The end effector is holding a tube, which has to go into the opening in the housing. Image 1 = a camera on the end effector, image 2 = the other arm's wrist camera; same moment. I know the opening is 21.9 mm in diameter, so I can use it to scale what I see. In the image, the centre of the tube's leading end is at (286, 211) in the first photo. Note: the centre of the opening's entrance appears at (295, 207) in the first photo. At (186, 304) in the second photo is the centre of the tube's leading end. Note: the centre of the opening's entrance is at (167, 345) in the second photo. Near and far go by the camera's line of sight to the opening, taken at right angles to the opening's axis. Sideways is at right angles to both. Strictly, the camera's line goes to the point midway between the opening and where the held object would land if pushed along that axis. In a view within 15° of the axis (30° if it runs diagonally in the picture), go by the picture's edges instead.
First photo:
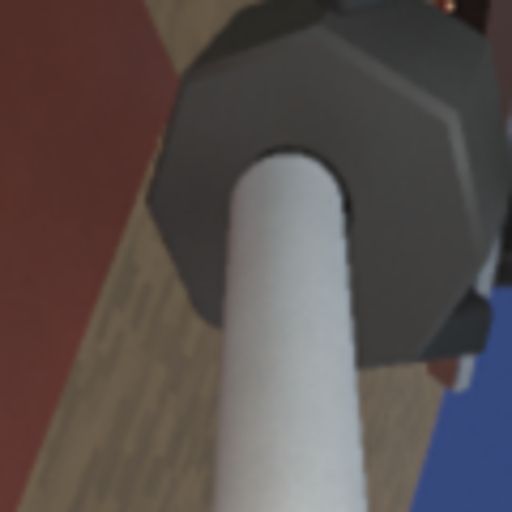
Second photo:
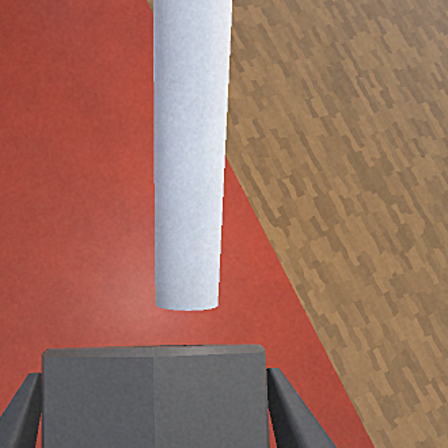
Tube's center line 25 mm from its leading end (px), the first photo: (286, 293)
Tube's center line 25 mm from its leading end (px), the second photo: (187, 218)
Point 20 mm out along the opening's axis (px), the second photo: (166, 282)
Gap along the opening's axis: 12.7 mm
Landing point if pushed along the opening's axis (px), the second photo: (187, 345)
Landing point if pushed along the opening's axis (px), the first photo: (307, 176)
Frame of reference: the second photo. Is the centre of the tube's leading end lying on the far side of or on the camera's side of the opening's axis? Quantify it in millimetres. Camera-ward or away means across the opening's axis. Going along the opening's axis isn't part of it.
1.6 mm to the camera's side
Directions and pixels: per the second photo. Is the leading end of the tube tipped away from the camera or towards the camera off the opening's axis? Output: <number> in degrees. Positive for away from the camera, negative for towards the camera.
18
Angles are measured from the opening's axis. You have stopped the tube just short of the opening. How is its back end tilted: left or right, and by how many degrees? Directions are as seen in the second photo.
Right, 2°
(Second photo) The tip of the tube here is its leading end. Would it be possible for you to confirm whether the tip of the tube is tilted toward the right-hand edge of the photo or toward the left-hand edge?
It is tilted toward the left-hand edge.
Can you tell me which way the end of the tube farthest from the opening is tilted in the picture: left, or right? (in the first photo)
Right
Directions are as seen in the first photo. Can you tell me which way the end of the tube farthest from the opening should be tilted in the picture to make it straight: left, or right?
Left
